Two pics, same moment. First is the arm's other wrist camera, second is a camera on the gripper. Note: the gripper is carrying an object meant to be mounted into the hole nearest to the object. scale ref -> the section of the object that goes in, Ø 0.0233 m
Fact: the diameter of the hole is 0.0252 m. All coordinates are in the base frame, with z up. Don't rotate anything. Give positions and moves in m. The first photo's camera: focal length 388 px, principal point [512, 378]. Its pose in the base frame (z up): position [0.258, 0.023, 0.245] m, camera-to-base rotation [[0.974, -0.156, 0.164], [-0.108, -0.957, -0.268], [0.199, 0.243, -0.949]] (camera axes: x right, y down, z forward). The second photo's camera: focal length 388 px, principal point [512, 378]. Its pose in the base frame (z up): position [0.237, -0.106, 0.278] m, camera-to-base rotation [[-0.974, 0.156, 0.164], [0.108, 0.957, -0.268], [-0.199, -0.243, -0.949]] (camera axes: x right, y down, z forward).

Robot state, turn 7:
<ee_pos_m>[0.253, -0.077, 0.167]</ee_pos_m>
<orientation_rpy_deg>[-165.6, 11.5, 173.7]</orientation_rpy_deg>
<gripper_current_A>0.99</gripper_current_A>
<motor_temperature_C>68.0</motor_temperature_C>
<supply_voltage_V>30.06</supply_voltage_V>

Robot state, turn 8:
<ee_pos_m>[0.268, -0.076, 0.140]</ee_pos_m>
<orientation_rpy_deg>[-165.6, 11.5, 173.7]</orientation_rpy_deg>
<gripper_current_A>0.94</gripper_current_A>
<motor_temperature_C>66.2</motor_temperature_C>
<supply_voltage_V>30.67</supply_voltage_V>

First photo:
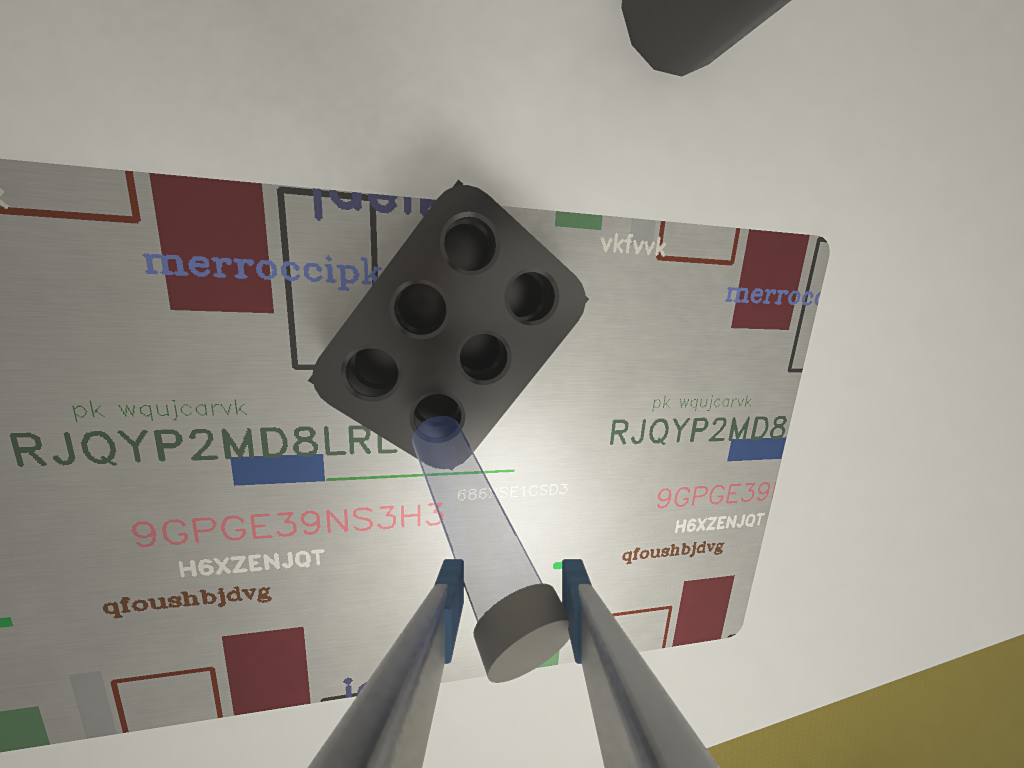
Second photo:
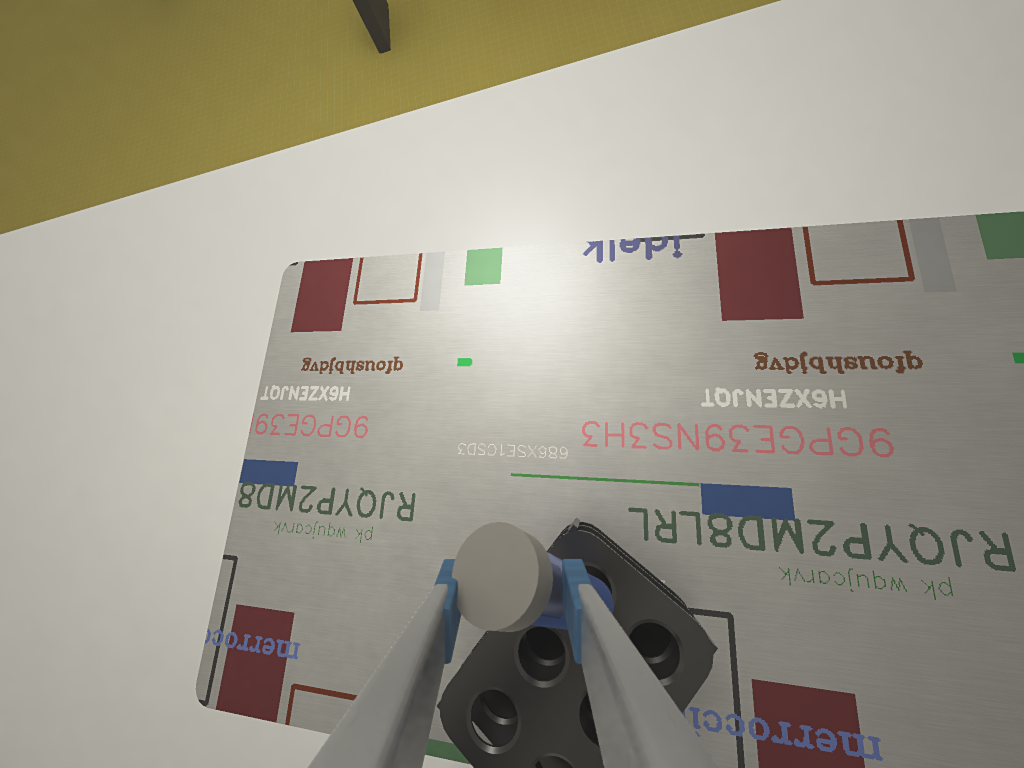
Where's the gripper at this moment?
[0.268, -0.076, 0.140]

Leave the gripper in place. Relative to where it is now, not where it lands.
[0.000, 0.000, 0.000]
